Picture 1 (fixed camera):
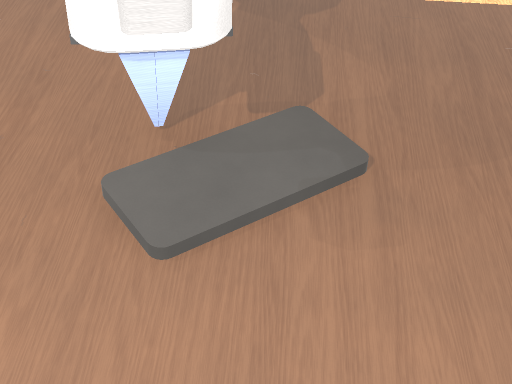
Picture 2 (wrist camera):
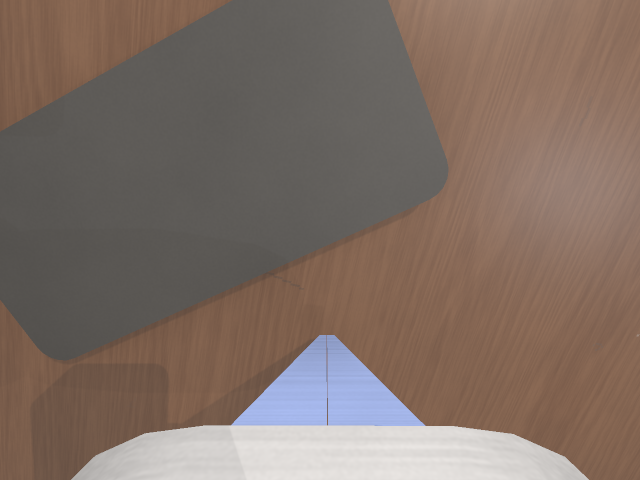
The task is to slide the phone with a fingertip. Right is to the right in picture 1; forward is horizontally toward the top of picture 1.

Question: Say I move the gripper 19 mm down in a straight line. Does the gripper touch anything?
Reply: Yes.
